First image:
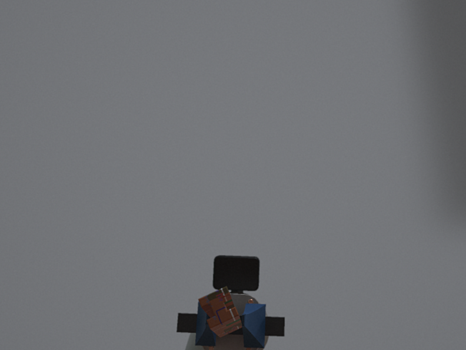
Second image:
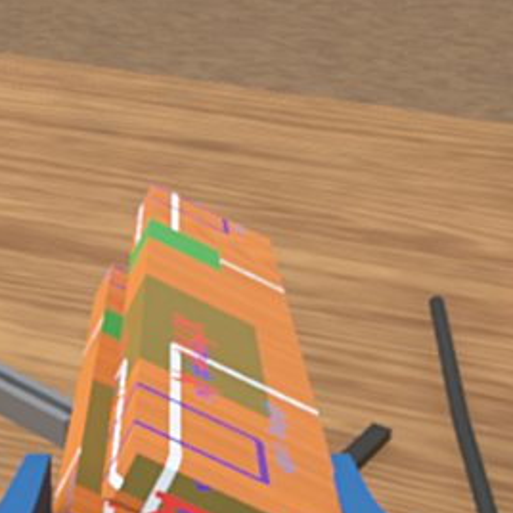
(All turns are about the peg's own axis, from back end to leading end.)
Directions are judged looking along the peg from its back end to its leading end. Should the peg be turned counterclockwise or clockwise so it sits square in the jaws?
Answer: counterclockwise
